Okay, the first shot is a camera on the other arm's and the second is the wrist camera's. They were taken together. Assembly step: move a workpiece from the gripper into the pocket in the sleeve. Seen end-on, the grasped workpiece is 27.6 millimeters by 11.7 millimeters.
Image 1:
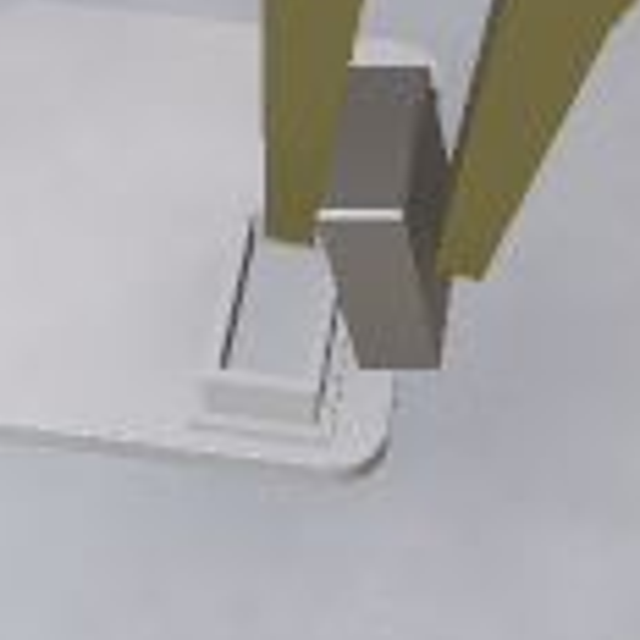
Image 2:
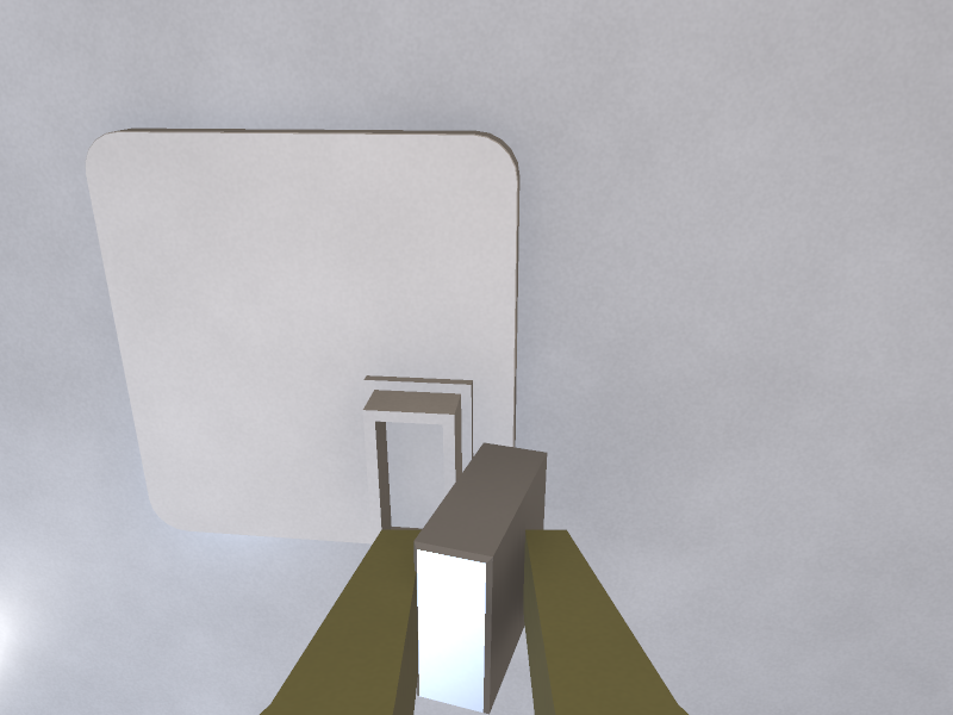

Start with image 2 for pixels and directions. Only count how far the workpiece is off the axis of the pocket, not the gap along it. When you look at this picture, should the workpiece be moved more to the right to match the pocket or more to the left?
left
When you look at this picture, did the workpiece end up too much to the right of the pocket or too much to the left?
right
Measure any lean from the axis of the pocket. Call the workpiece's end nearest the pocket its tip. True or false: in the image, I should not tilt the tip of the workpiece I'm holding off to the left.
False
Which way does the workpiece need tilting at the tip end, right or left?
Left
